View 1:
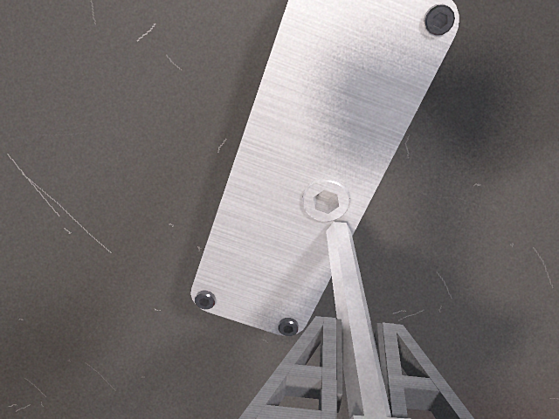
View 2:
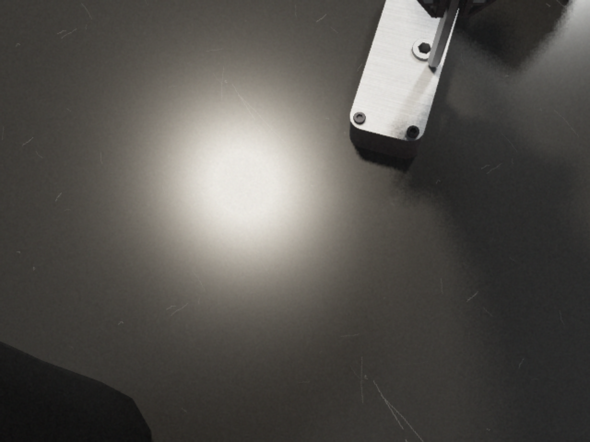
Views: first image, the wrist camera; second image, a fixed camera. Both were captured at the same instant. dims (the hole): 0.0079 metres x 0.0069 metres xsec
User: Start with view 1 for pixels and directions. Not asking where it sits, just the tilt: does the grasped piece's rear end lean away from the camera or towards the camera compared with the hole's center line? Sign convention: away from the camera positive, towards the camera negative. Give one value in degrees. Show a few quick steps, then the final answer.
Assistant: If it were straight, the grasped piece would be seen about 32° from end-on
It's seen about 29° from end-on
Its rear end leans 32 - 29 = 3° towards the camera, so its tip points away from the camera
=> -3
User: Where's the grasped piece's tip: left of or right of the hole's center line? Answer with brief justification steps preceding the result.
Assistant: Tip at [338, 231], hole at [326, 201]
Gap along the axis ≈ 0.4 mm
Pushed straight in, it lands at [338, 230]
Its miss has a component of 11.8 px right
Scale that way ≈ 3.49 px/mm
Offset = 11.8 / 3.49 = 3.4 mm
=> Right
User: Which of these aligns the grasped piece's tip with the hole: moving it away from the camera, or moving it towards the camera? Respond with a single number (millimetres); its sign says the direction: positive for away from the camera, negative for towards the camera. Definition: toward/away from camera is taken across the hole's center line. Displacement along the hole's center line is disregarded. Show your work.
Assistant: View 1: tip at [338, 231], hole at [326, 201]
View 2: tip at [433, 62], hole at [424, 48]
Let g be the gap along the axis, d the offset away from view 1's camera, and s the offset to the right in view 1
s ≈ 3.4 mm
In view 1 it looks 8.5 mm out along the axis: 0.48 g + 0.88 d - 0.02 s = 8.5
In view 2 it looks -6.5 mm out along the axis: 0.53 g - 0.8 d + 0.29 s = -6.5
Solving: g = 0.3 mm, d = 9.6 mm
=> -9.6
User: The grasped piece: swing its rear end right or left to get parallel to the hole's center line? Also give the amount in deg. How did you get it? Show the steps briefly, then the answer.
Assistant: Tip at [338, 231]
50 mm back along its center line: [359, 350]
If it were straight, that would be at [343, 359]
The difference has a component of 15.3 px right
At about 4.94 px/mm, that's 15.3 / 4.94 = 3.1 mm
Its rear end leans asin(3.1 / 50) = 4° that way, so its tip points left
=> Left, 4 degrees
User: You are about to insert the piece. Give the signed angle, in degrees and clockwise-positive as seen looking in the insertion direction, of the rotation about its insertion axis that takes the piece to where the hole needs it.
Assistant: +16°
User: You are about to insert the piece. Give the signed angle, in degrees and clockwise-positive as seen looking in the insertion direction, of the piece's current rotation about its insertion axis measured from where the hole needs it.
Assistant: -16°
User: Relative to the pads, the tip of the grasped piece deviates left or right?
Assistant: Left
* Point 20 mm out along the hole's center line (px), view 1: [326, 240]
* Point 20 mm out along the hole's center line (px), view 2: [429, 27]
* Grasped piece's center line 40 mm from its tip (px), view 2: [448, 15]
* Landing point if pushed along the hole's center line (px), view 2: [433, 62]
